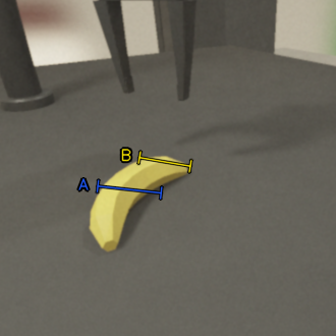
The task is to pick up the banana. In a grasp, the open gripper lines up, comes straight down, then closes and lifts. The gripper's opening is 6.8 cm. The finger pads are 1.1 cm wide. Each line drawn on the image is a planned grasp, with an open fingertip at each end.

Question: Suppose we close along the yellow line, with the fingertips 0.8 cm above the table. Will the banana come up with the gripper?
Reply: No
